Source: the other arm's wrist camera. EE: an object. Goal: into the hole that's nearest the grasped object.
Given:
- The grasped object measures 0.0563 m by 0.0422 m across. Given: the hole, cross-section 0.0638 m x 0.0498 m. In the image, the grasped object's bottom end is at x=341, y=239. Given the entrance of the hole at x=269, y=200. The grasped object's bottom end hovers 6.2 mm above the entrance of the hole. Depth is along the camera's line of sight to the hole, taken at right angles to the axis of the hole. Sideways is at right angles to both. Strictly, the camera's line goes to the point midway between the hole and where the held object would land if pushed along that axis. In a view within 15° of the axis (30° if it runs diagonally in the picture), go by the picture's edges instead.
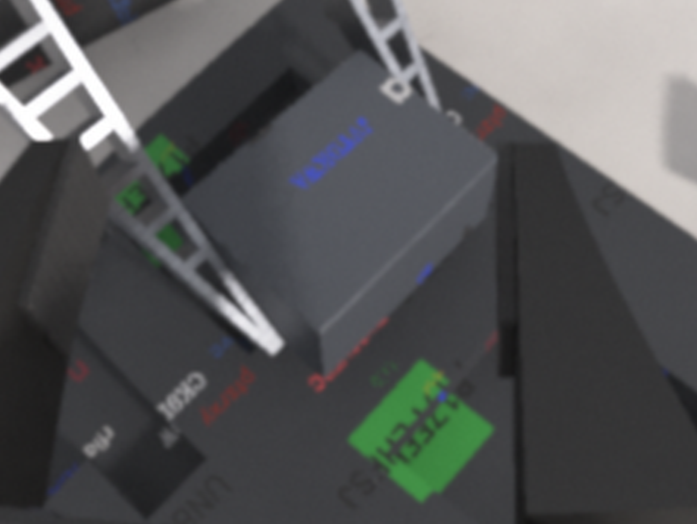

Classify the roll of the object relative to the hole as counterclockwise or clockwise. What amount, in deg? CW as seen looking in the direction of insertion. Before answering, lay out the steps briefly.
Across its lower end, its midline runs from x=281, y=187 to x=406, y=294
Matched to the hole, that would run from x=281, y=187 to x=406, y=294
So it's rolled about 0°
Final answer: 0°
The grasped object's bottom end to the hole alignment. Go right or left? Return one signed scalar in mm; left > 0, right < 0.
12.9
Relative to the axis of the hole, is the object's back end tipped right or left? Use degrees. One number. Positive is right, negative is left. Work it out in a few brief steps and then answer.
Lower end at x=341, y=239
20 mm back along its center line: x=341, y=199
If it were straight, that would be at x=329, y=203
The difference has a component of 12.2 px right
At about 4.55 px/mm, that's 12.2 / 4.55 = 2.7 mm
Its back end leans asin(2.7 / 20) = 8° that way, so its lower end points left
Final answer: 8
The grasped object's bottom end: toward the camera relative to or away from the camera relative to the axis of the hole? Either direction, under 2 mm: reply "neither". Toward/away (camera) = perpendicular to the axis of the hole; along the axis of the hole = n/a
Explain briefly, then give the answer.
Lower end at x=341, y=239, hole at x=269, y=200
Gap along the axis ≈ 6.2 mm
Pushed straight in, it lands at x=344, y=249
Its miss has a component of 73.2 px toward the camera
Scale that way ≈ 3.64 px/mm
Offset = 73.2 / 3.64 = 20.1 mm
Final answer: Toward
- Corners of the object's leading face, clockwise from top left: x=198, y=260, x=358, y=120, x=481, y=217, x=324, y=376
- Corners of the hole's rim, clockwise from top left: x=118, y=228, x=290, y=66, x=427, y=171, x=249, y=355
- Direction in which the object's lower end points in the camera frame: [-0.12, 0.59, 0.80]
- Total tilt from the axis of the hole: 8°
